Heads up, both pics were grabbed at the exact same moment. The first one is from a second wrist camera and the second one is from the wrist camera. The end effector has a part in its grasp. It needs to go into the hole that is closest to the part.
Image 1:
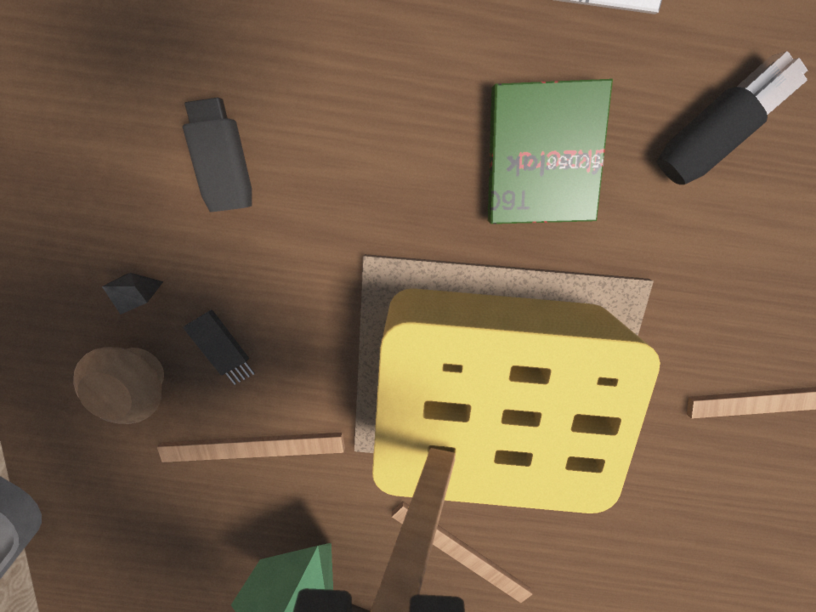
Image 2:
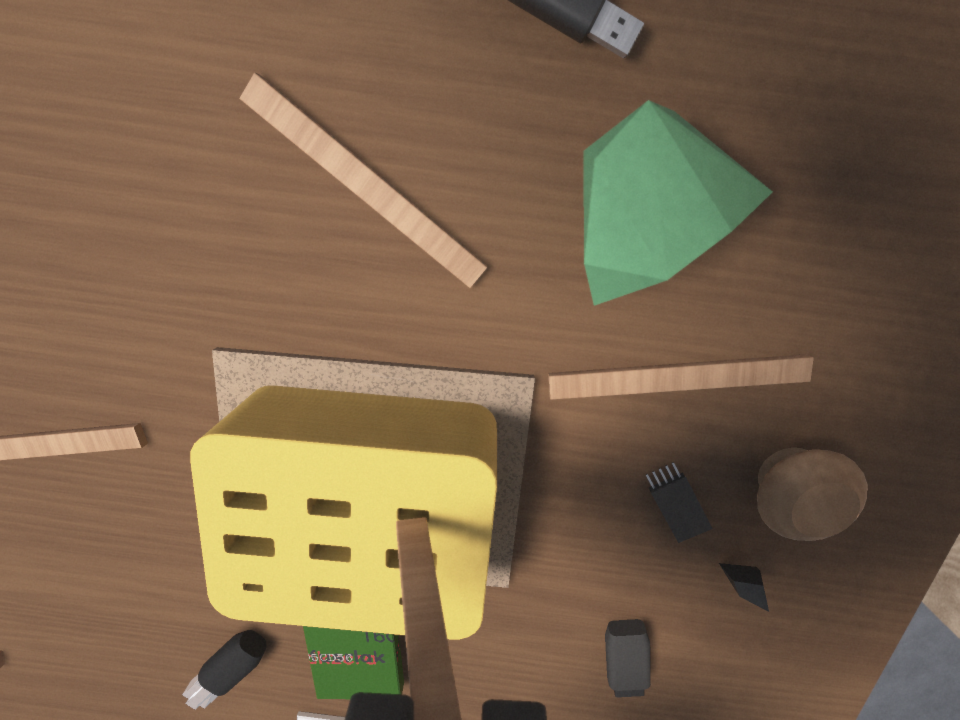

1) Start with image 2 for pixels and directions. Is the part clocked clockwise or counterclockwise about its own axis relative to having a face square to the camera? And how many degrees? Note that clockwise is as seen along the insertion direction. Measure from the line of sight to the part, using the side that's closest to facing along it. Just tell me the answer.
Clockwise, 5°
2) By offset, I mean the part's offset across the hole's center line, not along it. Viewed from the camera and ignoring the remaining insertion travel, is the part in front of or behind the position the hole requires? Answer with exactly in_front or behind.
behind
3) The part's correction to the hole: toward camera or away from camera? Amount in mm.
Toward camera, 1 mm.
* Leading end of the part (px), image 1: (442, 454)
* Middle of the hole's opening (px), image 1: (441, 451)
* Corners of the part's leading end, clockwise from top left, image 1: (430, 447), (455, 452), (454, 462), (429, 456)
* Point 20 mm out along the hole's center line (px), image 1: (444, 495)
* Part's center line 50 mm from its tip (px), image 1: (400, 587)
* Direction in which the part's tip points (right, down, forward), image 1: [0.28, -0.30, 0.91]
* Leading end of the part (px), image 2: (411, 524)
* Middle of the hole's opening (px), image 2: (413, 515)
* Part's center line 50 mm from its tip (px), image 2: (432, 687)
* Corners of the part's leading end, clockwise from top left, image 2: (395, 520), (426, 517), (426, 527), (396, 531)
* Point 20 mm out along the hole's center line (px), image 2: (400, 564)
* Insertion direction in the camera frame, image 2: [0.04, -0.33, 0.94]
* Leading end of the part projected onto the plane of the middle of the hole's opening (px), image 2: (412, 518)
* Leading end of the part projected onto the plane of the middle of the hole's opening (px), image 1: (442, 449)
